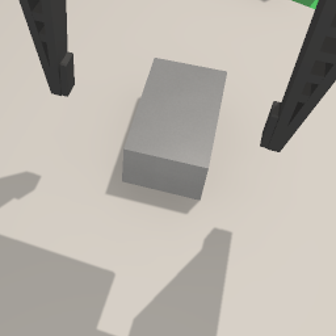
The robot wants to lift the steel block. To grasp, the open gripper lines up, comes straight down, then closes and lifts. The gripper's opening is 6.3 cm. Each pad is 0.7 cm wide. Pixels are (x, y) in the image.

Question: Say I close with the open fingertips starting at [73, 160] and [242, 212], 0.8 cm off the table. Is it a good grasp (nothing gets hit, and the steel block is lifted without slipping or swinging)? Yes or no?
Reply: No
